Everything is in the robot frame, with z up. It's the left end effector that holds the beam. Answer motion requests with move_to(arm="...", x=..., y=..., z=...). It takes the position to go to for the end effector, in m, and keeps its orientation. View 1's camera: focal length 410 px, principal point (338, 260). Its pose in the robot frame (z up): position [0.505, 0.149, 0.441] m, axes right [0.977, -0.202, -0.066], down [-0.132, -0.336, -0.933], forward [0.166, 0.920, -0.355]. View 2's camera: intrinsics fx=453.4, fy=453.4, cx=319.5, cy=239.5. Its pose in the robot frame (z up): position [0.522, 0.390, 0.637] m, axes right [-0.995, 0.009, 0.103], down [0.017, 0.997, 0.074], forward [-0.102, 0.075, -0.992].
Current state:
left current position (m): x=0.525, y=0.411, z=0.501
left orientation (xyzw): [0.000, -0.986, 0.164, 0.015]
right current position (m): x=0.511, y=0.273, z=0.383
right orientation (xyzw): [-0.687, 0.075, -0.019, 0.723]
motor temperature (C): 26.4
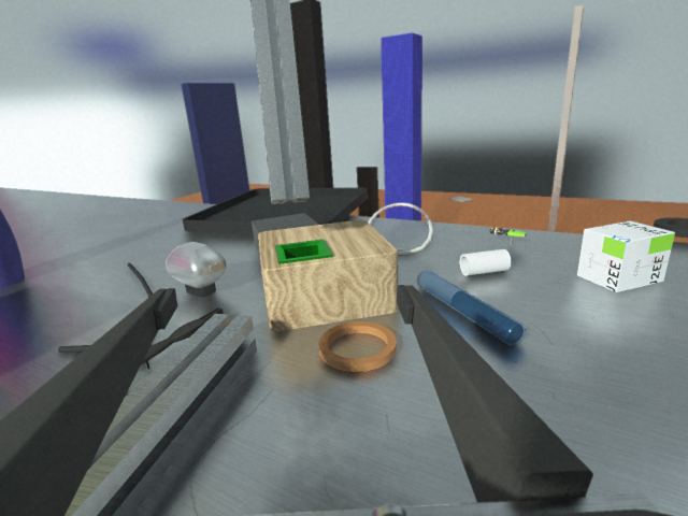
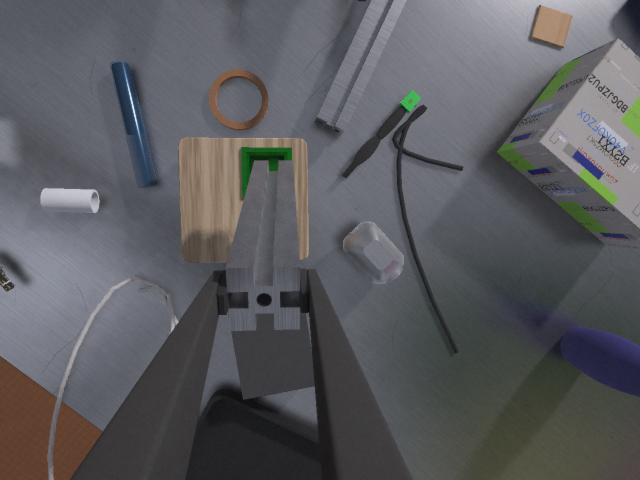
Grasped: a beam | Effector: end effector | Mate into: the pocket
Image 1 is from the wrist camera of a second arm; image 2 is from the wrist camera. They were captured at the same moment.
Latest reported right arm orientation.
[-0.687, 0.075, -0.019, 0.723]
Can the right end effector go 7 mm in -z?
move_to(arm="right", x=0.511, y=0.273, z=0.376)
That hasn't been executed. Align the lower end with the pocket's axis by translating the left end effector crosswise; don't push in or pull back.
move_to(arm="left", x=0.529, y=0.406, z=0.501)
